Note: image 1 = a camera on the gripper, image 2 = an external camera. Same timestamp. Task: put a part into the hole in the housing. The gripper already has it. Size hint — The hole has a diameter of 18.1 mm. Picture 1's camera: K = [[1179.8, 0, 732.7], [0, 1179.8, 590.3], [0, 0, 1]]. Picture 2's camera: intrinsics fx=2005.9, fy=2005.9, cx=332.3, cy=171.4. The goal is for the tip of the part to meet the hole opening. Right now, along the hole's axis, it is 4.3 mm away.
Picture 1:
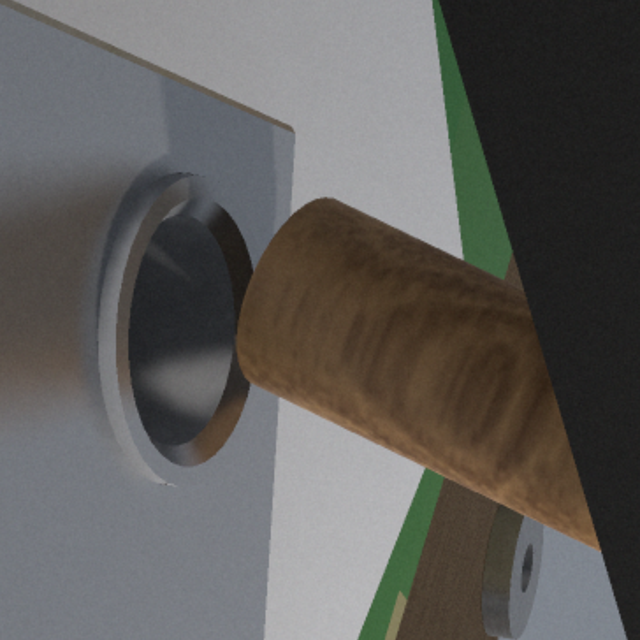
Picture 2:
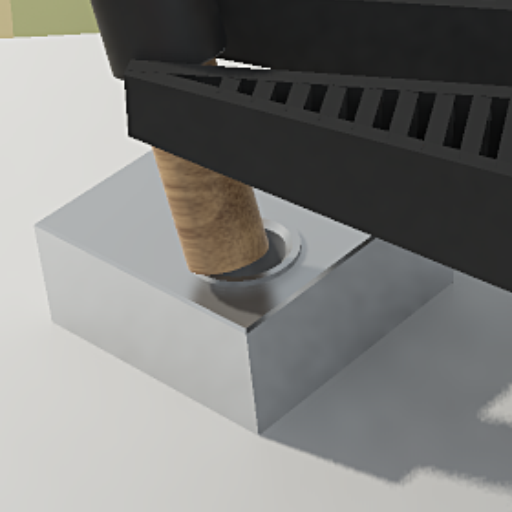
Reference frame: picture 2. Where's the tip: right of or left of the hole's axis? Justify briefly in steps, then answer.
Tip at (228,255), hole at (243,246)
Gap along the axis ≈ 4.3 mm
Pushed straight in, it lands at (230,272)
Its miss has a component of 15.7 px left
Scale that way ≈ 4.82 px/mm
Offset = 15.7 / 4.82 = 3.3 mm
Answer: Left
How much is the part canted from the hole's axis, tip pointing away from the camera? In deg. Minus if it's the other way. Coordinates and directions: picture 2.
-15
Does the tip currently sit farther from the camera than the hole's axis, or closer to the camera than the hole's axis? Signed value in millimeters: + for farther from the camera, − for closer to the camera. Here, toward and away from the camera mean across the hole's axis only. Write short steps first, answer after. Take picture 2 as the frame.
Picture 2: tip at (228,255), hole at (243,246)
Picture 1: tip at (298,294), hole at (200,335)
Let g be the gap along the axis, d the offset away from picture 2's camera, and s the offset to the right in picture 2
s ≈ -3.3 mm
In picture 2 it looks -1.6 mm out along the axis: 0.81 g + 0.59 d = -1.6
In picture 1 it looks 7.3 mm out along the axis: 0.9 g - 0.28 d - 0.34 s = 7.3
Solving: g = 4.2 mm, d = -8.5 mm
Answer: -8.5
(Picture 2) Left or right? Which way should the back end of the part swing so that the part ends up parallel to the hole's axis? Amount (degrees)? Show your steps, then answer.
Tip at (228,255)
50 mm back along its center line: (161,27)
If it were straight, that would be at (201,45)
The difference has a component of 38.9 px left
At about 5.18 px/mm, that's 38.9 / 5.18 = 7.5 mm
Its back end leans asin(7.5 / 50) = 9° that way, so its tip points right
Answer: Right, 9°
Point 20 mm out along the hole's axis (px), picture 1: (448,371)
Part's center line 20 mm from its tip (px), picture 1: (508,395)
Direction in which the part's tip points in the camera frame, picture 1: [-0.90, -0.43, 0.01]
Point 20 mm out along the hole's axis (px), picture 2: (233,167)
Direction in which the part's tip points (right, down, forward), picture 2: [0.25, 0.91, 0.33]
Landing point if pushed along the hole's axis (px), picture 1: (249,287)
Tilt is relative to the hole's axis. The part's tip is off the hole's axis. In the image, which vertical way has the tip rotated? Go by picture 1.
Up
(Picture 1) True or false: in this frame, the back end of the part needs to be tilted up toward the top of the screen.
True
